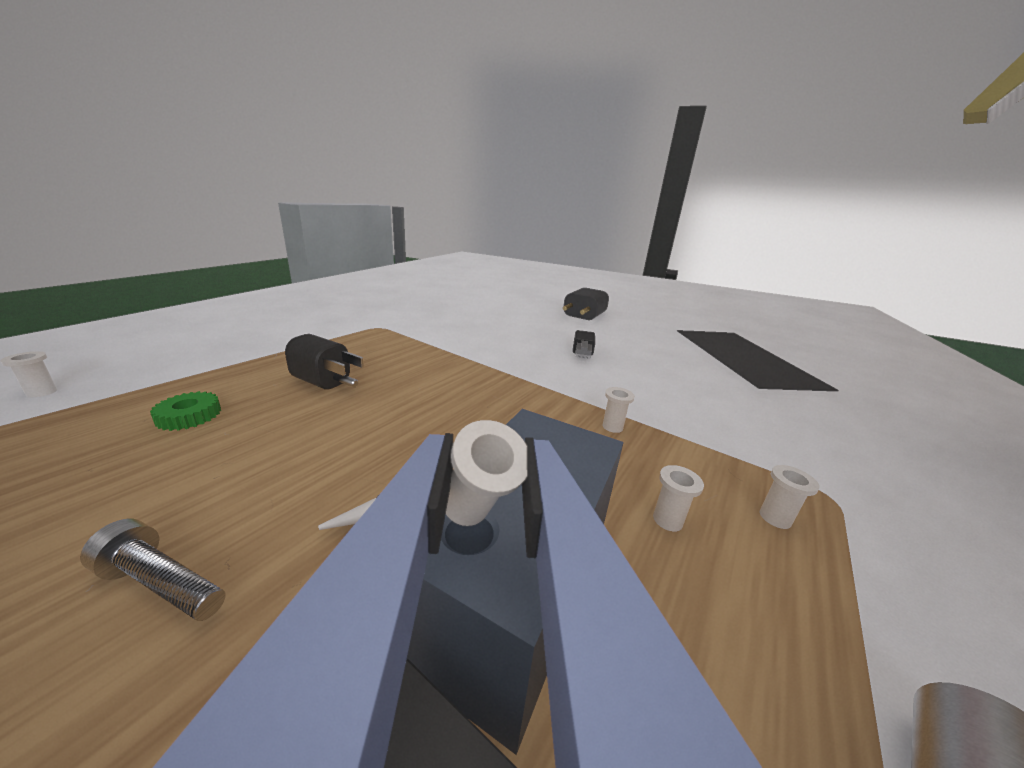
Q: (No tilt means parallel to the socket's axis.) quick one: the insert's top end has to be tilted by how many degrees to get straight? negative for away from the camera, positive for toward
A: -21°
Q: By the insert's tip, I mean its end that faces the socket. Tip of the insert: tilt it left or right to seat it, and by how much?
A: Right by 13°
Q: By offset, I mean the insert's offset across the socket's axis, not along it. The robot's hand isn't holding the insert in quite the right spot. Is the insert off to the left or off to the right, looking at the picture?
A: It's off to the left.
